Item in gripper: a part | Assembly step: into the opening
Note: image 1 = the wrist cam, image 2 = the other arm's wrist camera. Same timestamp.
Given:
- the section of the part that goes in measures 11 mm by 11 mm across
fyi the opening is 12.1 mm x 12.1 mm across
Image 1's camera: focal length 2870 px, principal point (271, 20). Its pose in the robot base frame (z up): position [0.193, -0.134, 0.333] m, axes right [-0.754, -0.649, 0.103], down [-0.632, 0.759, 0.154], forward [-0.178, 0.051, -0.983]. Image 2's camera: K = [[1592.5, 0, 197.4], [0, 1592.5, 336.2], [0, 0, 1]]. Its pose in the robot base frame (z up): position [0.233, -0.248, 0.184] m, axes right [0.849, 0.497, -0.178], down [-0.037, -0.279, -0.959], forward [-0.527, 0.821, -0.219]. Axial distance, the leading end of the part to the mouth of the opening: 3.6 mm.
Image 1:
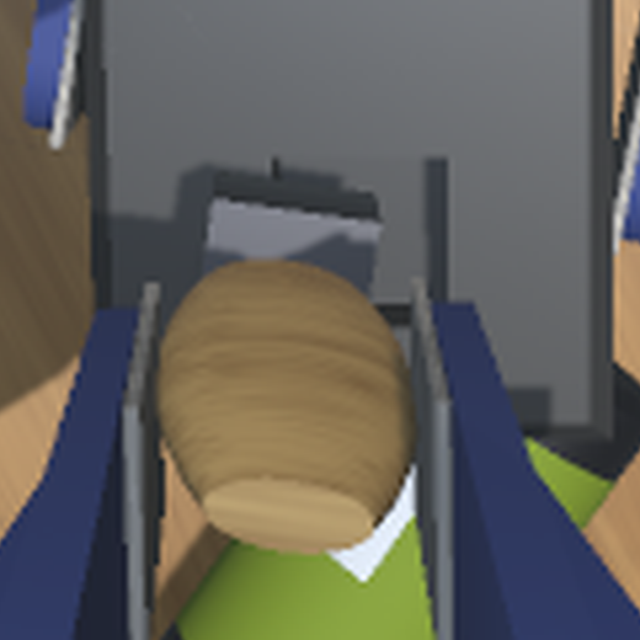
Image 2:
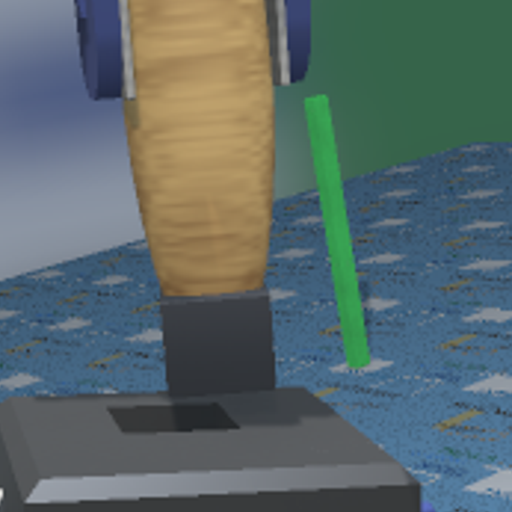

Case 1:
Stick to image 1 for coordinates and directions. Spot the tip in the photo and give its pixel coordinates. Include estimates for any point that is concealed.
(283, 258)
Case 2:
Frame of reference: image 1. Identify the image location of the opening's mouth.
(361, 243)
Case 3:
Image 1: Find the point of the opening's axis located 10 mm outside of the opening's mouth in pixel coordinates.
(352, 280)
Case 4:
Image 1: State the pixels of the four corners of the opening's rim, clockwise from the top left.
(272, 158), (447, 158), (449, 328), (276, 328)
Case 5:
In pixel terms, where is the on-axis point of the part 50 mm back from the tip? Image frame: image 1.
(288, 487)
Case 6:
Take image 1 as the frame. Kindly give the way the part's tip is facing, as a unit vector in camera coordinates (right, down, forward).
[0.00, -0.15, 0.99]
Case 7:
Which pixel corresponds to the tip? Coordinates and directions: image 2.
(220, 382)
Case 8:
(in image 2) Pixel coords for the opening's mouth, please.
(172, 417)
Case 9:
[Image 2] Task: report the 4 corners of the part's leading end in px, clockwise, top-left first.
(169, 375), (266, 366), (274, 390), (170, 398)
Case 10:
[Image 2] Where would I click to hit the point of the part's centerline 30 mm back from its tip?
(197, 91)
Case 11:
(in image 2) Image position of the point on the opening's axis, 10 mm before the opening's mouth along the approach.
(172, 322)
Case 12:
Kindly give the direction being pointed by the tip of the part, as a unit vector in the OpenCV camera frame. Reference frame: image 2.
[0.08, 0.98, 0.21]
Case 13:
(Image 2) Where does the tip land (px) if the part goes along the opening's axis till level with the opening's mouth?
(219, 415)
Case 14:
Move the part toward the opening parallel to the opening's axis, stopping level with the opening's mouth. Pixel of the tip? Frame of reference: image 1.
(288, 245)
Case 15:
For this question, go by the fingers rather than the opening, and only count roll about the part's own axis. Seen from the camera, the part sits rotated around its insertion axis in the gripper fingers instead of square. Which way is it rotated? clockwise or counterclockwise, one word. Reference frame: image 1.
clockwise
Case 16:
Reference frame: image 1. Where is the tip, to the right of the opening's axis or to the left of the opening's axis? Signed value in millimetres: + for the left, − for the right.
5.1
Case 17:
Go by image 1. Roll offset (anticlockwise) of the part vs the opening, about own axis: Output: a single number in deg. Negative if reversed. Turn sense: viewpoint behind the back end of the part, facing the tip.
-10
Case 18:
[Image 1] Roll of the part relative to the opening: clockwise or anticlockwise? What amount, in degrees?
clockwise, 10°
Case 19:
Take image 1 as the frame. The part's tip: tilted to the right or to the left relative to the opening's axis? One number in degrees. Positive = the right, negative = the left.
-5
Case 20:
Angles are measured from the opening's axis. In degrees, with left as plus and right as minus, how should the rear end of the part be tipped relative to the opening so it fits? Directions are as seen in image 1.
+5°
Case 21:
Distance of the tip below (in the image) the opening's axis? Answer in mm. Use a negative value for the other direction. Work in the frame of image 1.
0.3
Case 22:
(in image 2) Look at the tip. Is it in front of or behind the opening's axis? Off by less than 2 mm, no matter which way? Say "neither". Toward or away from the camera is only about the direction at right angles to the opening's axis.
neither
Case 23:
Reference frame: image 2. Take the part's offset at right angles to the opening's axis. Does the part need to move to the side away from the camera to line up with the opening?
No
